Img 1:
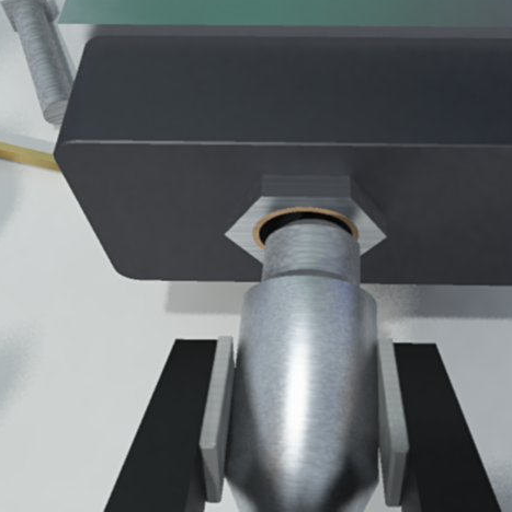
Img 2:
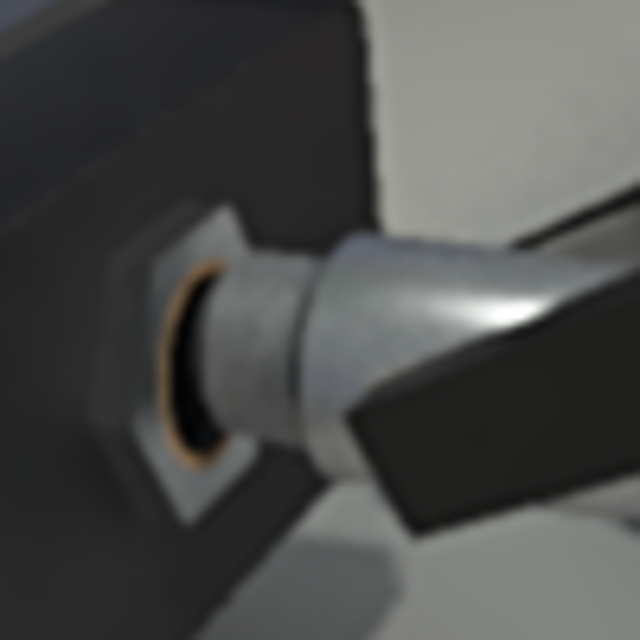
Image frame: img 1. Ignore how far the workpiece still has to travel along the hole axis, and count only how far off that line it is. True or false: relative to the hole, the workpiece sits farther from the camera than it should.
False
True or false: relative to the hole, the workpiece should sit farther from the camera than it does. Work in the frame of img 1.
True
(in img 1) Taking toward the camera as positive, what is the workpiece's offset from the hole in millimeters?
2 mm
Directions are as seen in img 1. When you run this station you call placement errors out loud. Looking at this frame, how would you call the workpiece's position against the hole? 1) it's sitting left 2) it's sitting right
2
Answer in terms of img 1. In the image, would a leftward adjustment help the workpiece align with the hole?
Yes
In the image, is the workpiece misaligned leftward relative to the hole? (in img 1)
No
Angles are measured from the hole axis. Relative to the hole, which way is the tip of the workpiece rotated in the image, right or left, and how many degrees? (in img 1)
Right, 2 degrees
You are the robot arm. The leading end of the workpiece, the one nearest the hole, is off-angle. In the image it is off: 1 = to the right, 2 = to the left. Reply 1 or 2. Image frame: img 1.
1
